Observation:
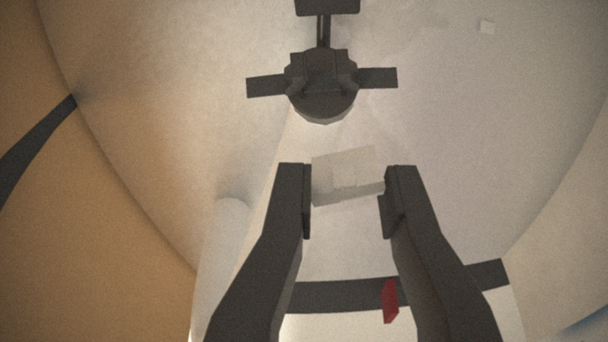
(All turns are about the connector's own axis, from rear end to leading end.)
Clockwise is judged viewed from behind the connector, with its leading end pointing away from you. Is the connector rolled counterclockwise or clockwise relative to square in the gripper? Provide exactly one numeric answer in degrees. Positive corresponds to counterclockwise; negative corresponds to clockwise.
19

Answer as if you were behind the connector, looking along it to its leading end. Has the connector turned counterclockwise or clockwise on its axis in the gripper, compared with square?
Counterclockwise

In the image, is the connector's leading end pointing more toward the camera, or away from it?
Away

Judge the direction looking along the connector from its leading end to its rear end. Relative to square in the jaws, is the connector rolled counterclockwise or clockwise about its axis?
Clockwise

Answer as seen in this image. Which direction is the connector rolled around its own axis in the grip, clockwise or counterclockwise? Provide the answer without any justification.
Counterclockwise
